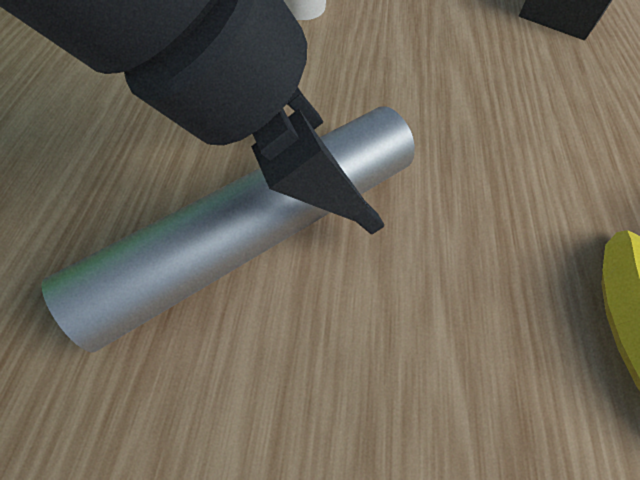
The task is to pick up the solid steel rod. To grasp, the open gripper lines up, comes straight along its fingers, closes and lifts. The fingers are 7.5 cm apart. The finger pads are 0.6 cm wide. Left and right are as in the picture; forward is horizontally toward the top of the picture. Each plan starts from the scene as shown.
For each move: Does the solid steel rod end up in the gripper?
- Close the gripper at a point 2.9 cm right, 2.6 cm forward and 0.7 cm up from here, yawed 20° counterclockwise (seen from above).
No.
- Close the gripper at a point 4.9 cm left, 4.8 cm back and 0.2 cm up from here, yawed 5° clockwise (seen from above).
No.
